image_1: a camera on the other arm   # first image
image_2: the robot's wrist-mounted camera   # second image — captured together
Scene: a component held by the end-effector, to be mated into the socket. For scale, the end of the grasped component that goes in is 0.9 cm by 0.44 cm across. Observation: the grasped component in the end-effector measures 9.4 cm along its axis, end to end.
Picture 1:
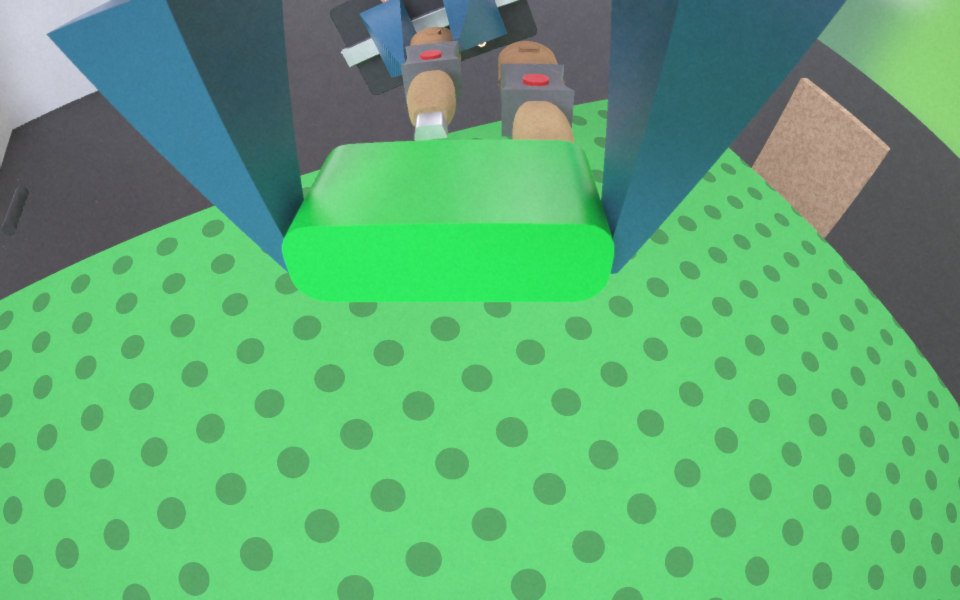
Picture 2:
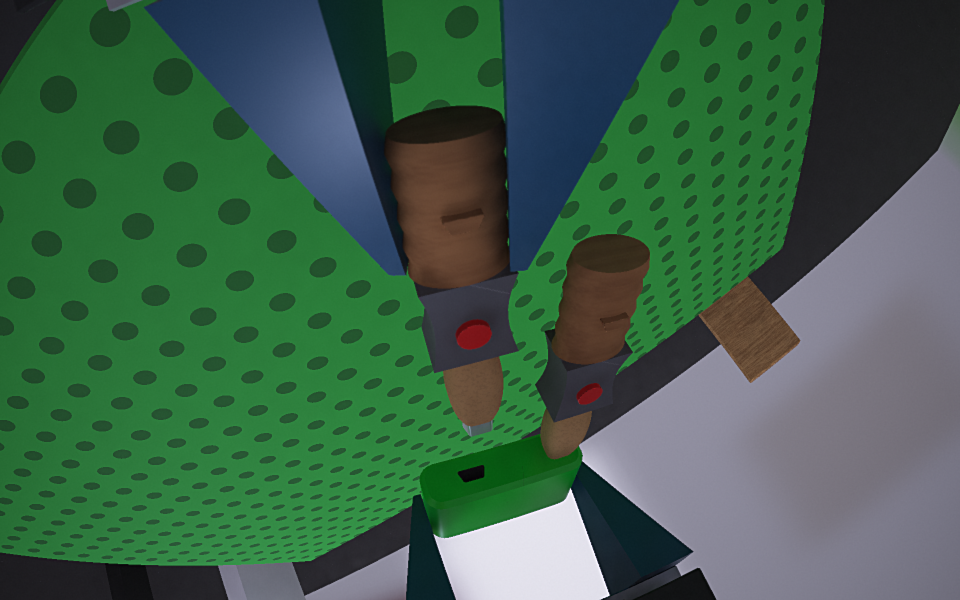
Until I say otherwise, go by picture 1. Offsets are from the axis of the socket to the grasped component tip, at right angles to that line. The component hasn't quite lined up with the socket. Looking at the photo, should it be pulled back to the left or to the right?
It should be pulled back to the left.
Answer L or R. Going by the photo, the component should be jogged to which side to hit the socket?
L
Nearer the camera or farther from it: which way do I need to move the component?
Nearer the camera.
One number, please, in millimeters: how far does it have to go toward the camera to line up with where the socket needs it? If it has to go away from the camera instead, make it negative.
+1 mm
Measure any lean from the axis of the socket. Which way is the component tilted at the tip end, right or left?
Right
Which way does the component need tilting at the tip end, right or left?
Left
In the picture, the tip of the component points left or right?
right
